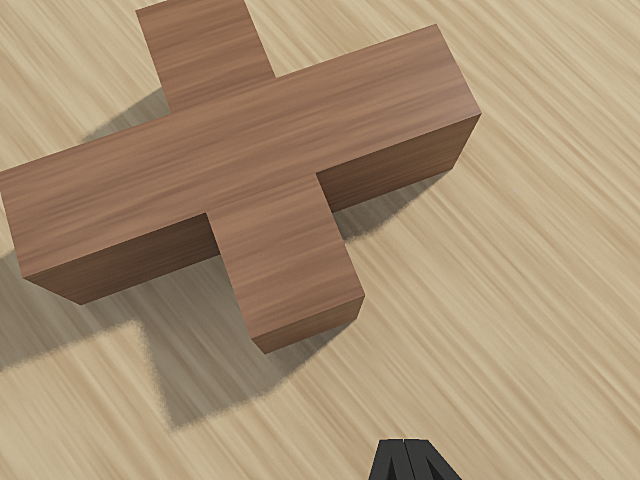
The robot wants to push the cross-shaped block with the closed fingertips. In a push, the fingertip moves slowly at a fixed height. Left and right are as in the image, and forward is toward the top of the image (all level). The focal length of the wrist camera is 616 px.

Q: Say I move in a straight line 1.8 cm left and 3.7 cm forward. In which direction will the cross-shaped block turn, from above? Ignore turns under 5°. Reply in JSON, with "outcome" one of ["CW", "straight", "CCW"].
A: {"outcome": "straight"}
